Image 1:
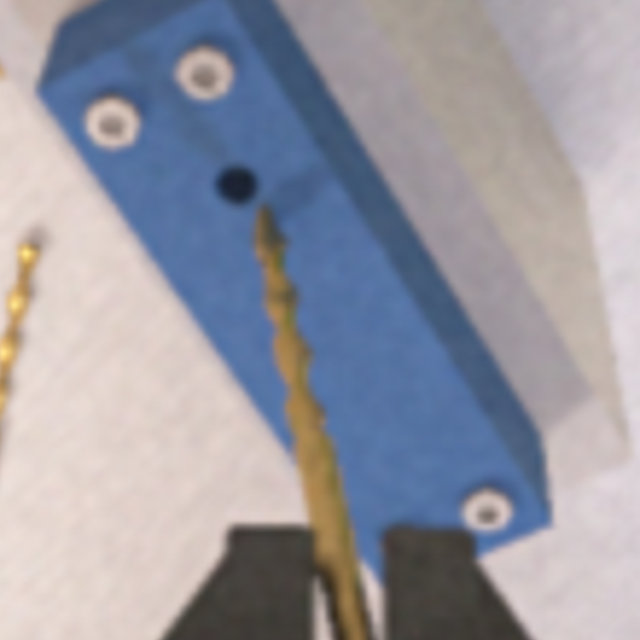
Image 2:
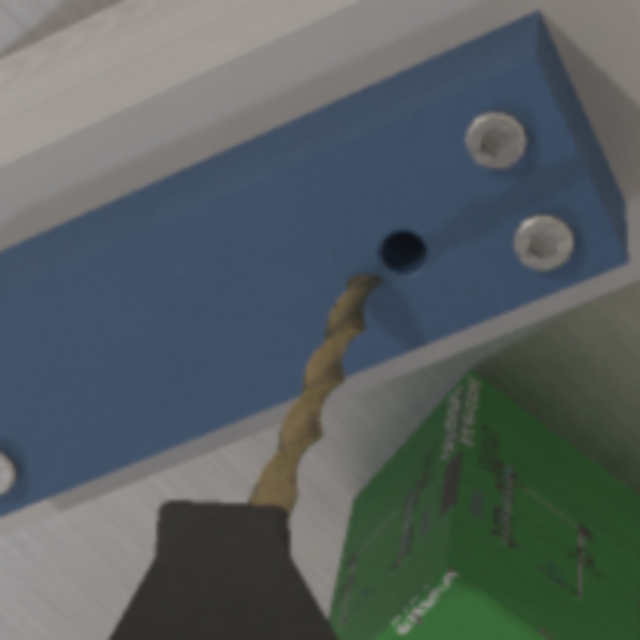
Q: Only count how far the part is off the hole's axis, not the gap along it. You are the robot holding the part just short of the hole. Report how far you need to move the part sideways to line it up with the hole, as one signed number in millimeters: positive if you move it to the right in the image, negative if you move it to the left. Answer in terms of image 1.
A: -2.9 mm

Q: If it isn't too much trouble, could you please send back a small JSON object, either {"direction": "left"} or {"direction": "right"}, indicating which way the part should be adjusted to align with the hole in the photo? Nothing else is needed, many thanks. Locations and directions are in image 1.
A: {"direction": "left"}

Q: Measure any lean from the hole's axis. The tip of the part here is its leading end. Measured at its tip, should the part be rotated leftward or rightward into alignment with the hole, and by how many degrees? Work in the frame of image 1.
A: Rightward, 10°

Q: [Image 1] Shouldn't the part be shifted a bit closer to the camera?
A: Yes

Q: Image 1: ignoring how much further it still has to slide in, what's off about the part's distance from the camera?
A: it's too far

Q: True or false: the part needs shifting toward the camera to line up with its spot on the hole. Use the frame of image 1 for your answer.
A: True

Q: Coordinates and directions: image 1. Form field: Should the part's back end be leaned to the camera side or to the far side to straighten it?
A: The back end should be leaned 5° to the camera side.
